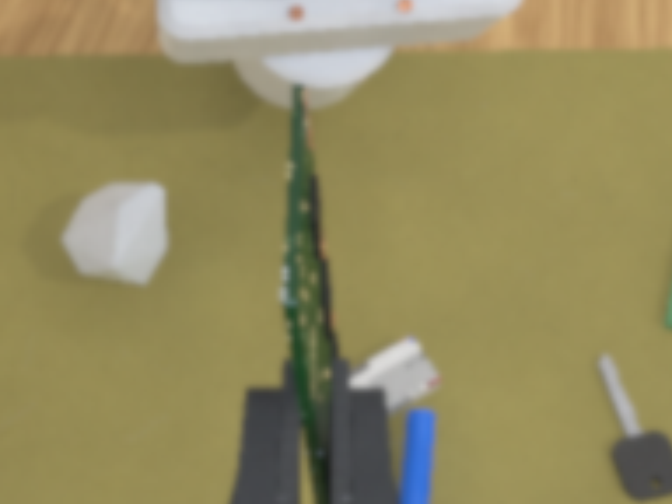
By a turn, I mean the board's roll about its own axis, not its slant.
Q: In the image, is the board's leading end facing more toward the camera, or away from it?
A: away
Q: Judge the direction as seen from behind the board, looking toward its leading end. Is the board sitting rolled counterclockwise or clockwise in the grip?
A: counterclockwise
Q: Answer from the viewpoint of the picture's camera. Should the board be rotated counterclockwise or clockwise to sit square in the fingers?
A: clockwise
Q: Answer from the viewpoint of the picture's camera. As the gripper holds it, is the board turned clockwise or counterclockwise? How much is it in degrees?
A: 6.2° counterclockwise
